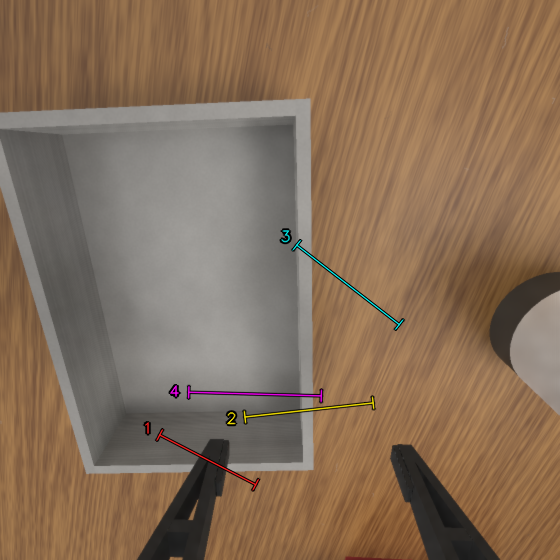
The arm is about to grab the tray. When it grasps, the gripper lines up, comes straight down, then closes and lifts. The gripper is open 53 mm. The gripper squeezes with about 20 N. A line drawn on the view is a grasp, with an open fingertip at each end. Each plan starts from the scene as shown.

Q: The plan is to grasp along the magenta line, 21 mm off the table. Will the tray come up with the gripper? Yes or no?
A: Yes

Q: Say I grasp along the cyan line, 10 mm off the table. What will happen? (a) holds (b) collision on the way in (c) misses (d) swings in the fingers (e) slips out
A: b

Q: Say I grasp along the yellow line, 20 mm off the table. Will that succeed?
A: Yes
